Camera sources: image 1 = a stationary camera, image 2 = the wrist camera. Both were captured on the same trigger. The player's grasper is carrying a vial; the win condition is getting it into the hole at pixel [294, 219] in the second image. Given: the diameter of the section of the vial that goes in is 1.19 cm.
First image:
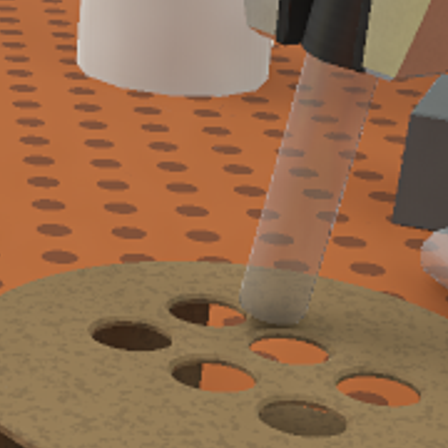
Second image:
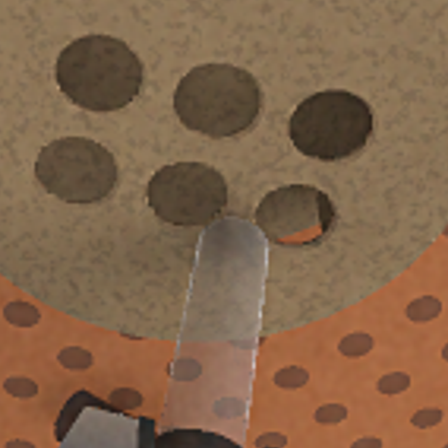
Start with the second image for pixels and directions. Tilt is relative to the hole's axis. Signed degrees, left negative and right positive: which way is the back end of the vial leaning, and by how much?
-8°
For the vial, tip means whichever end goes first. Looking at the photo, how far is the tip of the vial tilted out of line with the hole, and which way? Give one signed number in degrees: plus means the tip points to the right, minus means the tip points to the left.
8°
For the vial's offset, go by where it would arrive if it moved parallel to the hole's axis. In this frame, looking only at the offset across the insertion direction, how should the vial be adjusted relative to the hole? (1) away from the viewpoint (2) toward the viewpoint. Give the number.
2
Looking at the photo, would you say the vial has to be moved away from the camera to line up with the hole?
No
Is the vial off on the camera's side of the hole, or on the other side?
the other side
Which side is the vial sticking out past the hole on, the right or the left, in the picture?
left
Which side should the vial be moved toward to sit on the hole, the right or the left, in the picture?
right
